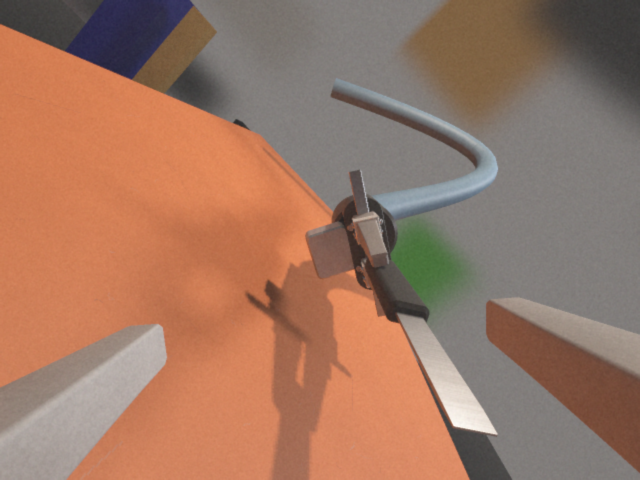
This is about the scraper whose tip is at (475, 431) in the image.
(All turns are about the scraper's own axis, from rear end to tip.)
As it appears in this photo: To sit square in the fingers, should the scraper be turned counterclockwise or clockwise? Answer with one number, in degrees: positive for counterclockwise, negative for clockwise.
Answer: +26
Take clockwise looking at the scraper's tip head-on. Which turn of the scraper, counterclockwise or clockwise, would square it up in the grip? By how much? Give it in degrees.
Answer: 26° counterclockwise
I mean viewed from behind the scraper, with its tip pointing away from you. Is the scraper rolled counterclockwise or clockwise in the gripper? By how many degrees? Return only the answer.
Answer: 26° counterclockwise
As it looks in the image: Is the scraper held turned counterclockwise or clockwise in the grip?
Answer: clockwise
